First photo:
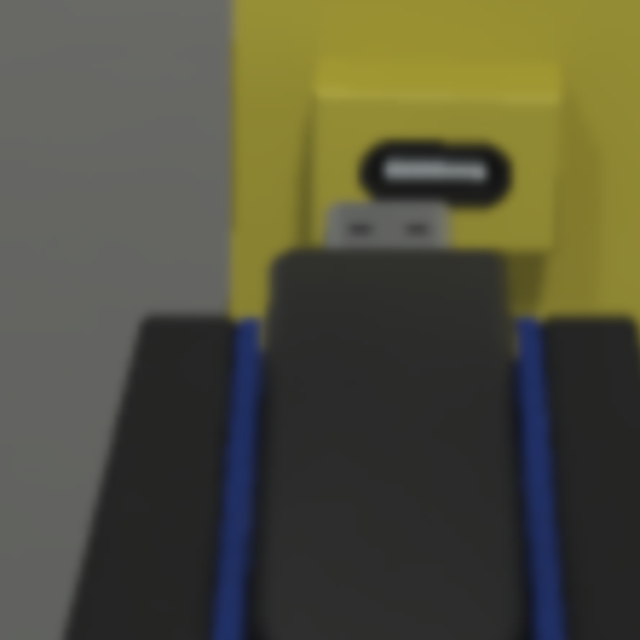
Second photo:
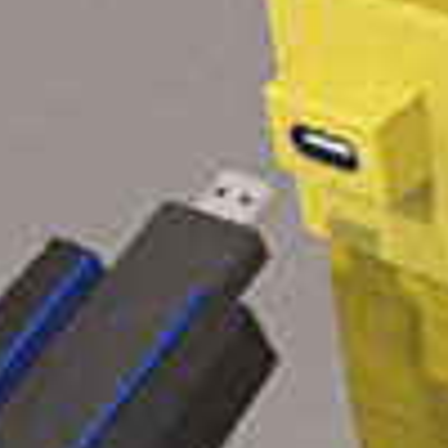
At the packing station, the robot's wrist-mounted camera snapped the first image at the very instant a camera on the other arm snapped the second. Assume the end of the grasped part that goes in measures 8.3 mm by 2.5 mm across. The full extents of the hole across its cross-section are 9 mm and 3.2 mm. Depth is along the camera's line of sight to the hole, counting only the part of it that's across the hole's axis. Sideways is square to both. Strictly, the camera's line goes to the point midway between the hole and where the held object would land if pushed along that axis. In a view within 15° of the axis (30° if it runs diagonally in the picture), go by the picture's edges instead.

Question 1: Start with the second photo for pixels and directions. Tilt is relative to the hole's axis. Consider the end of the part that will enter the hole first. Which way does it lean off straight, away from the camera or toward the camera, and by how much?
Toward the camera, 10.0°

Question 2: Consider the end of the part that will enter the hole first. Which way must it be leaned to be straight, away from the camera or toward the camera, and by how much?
Away from the camera, 10.0°

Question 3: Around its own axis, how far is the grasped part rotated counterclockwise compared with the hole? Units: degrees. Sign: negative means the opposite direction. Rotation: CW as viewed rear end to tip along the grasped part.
+0.9

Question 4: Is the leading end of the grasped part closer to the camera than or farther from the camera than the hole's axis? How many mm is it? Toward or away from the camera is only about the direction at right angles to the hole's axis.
Farther, 2.2 mm

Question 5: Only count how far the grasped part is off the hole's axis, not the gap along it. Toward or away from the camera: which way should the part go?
Toward the camera
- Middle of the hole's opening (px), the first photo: (436, 174)
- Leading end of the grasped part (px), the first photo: (388, 215)
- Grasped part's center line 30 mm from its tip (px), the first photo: (388, 521)
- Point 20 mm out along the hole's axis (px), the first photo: (431, 267)
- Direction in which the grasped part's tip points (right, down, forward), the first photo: [0.00, -0.44, 0.90]
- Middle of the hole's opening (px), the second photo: (324, 148)
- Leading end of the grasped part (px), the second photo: (253, 182)
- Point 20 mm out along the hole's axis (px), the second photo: (209, 236)
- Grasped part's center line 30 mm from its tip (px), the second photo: (99, 380)
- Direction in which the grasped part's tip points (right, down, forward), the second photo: [0.52, -0.73, 0.45]
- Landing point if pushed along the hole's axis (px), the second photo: (305, 142)
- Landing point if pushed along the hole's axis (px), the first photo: (393, 174)

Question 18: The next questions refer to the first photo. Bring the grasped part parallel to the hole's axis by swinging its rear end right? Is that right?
No

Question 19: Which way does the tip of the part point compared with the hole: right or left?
Left

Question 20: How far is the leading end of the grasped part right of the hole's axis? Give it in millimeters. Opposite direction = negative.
-2.9
